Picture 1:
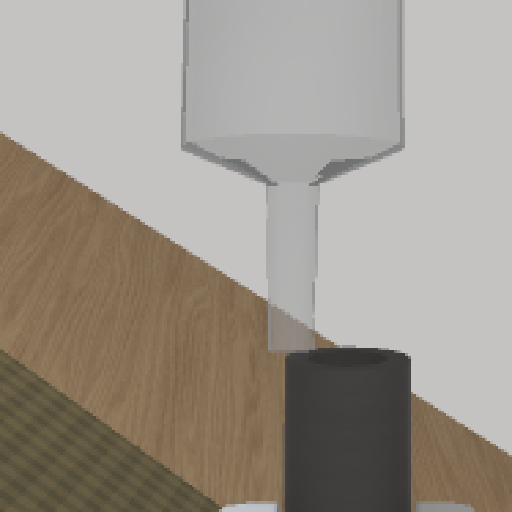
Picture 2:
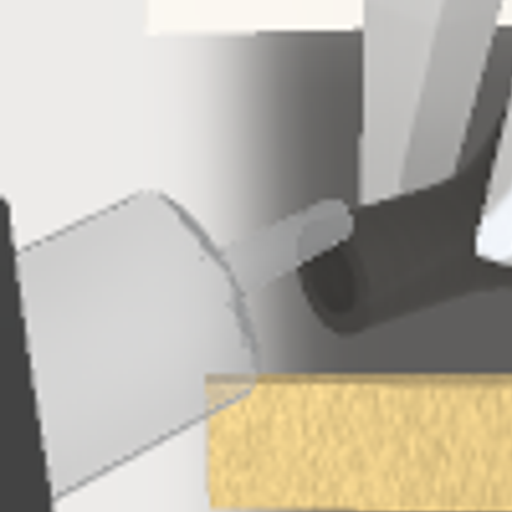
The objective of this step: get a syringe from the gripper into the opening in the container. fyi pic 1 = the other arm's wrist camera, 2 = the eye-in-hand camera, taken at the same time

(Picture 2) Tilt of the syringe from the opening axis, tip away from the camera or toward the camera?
Toward

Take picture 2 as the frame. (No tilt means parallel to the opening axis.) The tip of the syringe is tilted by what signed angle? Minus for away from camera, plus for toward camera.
+4°

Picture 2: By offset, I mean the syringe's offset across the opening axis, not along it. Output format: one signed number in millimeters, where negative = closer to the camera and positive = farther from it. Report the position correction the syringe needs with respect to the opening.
7.1
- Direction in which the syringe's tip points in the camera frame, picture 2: [0.85, -0.36, 0.38]
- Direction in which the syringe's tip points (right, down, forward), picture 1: [0.01, 0.96, -0.29]
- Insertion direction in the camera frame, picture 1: [0.00, 0.99, -0.12]
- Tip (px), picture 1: x=290, y=351
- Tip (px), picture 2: x=340, y=217
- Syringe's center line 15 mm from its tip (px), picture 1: x=292, y=163
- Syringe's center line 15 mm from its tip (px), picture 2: x=200, y=288
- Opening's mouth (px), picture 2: x=332, y=277

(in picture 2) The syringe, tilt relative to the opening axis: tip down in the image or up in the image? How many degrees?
Up, 9 degrees
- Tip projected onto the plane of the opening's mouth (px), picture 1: x=290, y=375
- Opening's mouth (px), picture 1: x=347, y=358
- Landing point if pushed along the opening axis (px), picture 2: x=357, y=212
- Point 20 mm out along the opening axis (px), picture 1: x=348, y=122

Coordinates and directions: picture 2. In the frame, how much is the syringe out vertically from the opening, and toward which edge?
4.8 mm, toward the top edge

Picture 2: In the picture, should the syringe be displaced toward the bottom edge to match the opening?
Yes

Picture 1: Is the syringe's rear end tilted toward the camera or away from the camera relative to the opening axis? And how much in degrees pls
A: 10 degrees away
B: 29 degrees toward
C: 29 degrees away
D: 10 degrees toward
A

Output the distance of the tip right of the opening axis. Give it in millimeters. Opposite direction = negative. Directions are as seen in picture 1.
-4.7

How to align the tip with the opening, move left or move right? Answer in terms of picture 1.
Right
